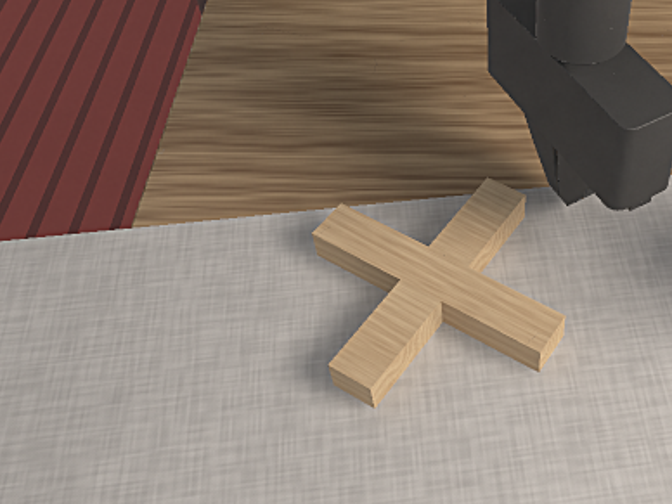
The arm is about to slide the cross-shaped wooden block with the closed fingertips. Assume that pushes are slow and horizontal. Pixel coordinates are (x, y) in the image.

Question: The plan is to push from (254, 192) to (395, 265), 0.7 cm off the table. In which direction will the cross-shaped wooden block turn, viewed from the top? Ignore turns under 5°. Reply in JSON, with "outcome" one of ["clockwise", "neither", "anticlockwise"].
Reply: {"outcome": "neither"}
